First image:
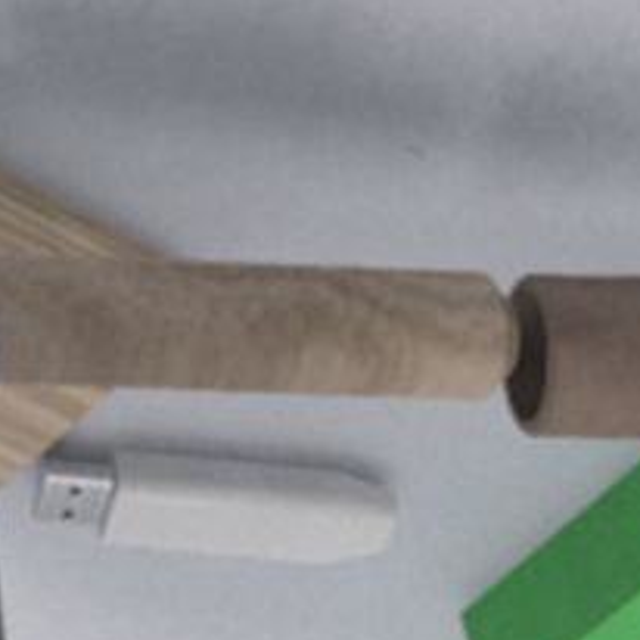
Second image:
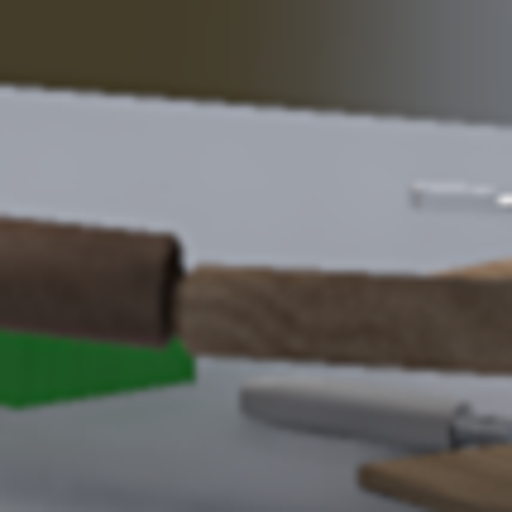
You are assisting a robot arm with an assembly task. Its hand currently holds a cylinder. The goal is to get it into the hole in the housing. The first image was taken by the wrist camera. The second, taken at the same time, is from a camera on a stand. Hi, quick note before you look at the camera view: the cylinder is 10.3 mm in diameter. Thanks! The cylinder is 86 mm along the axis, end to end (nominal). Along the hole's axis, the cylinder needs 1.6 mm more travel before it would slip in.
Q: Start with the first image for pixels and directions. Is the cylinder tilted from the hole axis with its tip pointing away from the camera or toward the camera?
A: Away
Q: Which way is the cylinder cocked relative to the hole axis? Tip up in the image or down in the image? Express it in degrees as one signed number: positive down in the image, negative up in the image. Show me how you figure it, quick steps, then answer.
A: Tip at (499, 336)
30 mm back along its center line: (132, 323)
If it were straight, that would be at (124, 330)
The difference has a component of 7.3 px up in the image
At about 12.66 px/mm, that's 7.3 / 12.66 = 0.6 mm
Its tail end leans asin(0.6 / 30) = 1° that way, so its tip points down in the image
So: +1
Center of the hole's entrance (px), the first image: (524, 355)
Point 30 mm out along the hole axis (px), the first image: (145, 348)
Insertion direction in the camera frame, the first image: [1.00, 0.01, -0.02]
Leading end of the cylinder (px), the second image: (183, 309)
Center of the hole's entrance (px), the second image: (171, 291)
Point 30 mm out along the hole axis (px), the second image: (428, 320)
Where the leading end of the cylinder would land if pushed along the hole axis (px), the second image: (170, 307)
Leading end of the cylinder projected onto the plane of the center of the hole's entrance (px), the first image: (520, 337)
